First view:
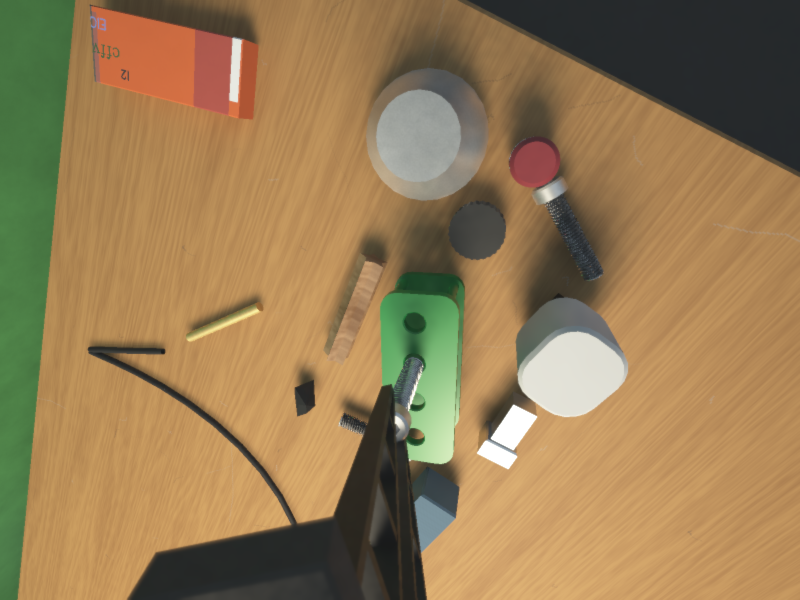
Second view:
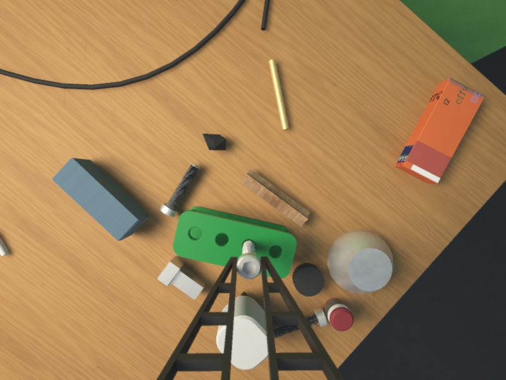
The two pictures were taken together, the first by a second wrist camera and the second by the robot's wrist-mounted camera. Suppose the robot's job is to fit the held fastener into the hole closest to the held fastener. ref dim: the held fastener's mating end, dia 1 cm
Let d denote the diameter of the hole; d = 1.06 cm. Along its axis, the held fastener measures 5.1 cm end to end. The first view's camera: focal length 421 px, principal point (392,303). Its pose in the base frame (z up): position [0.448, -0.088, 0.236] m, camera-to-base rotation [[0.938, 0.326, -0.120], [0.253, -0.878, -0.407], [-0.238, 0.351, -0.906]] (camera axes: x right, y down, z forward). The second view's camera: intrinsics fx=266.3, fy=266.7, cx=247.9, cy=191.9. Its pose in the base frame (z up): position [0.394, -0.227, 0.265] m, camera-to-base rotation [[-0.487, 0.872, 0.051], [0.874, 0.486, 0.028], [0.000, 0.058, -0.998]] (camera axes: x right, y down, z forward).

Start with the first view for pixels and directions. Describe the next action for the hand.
It's lined up and straight, so push it straight in.
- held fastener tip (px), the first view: (414,365)
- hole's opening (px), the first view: (414,363)
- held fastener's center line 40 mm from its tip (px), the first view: (395,411)
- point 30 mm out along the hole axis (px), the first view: (401,396)
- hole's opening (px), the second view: (249,245)
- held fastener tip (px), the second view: (248,246)
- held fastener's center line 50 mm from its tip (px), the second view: (249,267)
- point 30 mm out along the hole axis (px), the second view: (249,256)
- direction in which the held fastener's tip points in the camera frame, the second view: [0.00, -0.06, 1.00]
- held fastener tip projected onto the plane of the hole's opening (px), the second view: (248,246)
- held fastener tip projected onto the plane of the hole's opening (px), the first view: (414,364)
